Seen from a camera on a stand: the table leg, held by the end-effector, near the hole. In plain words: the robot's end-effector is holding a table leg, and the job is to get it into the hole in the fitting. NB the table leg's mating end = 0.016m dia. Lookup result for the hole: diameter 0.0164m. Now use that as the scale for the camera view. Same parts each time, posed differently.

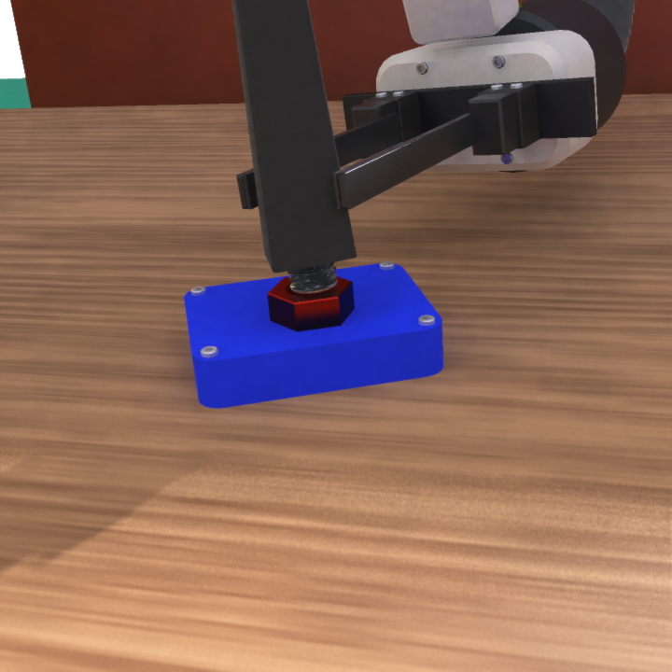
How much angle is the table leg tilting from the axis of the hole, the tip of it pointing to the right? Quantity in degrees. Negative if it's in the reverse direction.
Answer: 4
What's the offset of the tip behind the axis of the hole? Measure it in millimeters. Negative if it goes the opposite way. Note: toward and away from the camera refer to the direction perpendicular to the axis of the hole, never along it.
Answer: -2
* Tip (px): (314, 286)

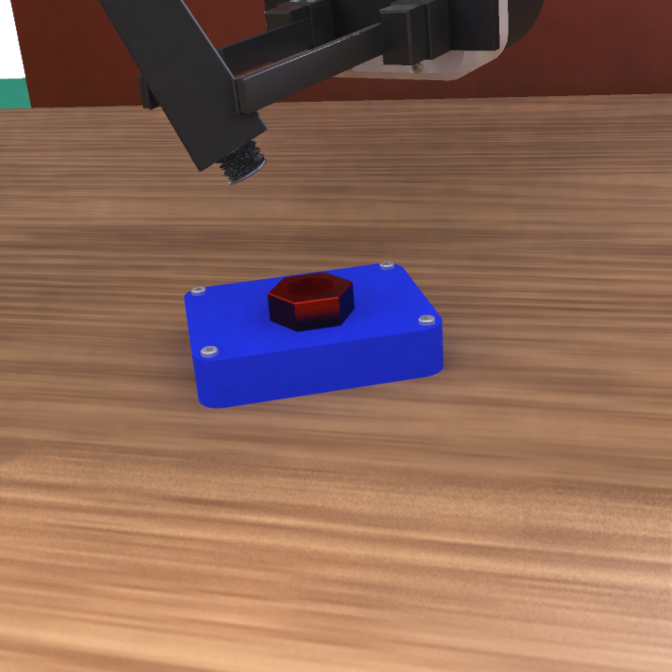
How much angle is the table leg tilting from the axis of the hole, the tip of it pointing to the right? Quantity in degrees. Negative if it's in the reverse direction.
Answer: 26
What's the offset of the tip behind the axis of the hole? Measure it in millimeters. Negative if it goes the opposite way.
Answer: 30
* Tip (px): (248, 173)

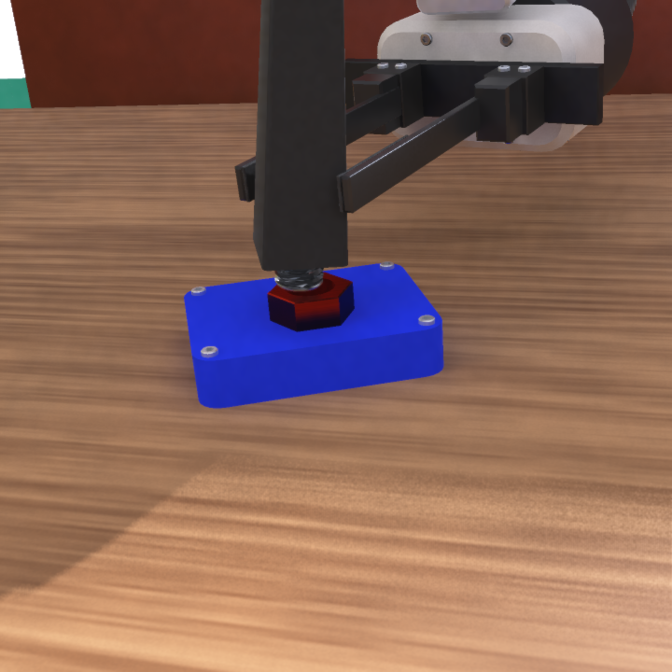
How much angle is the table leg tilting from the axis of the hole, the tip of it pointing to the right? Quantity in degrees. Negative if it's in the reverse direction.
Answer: -5
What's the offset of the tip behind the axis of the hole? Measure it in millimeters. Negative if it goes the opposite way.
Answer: -5
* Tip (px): (299, 281)

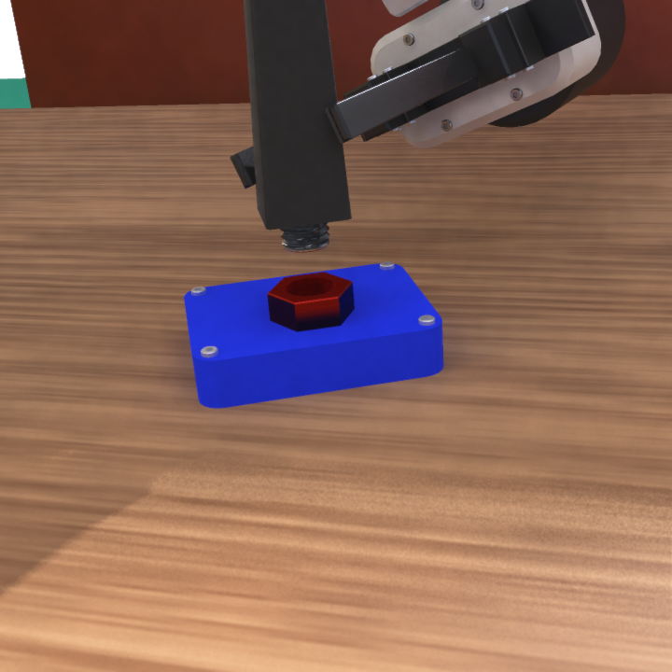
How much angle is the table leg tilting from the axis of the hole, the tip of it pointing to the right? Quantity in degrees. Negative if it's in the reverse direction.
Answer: 0
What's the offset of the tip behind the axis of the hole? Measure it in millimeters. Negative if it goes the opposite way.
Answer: 0
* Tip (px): (306, 245)

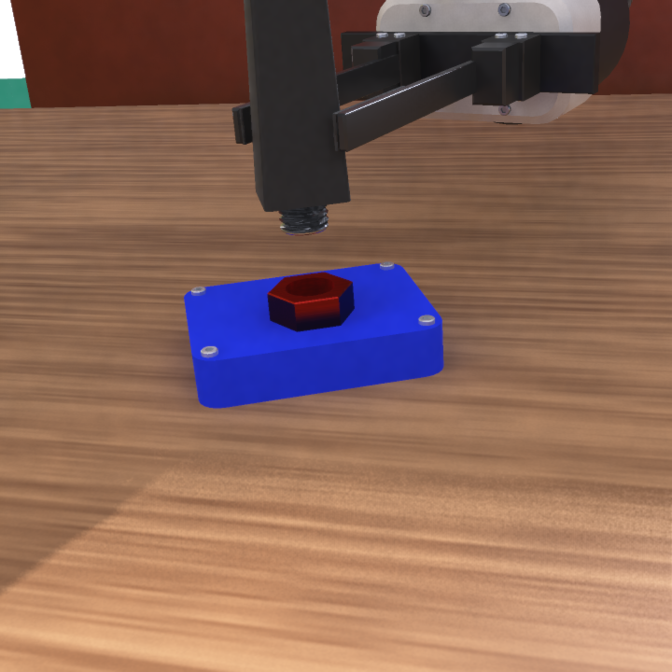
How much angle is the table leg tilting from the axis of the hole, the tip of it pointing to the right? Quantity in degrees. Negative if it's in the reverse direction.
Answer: 0
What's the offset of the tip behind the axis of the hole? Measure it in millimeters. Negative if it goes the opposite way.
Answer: 0
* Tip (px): (304, 228)
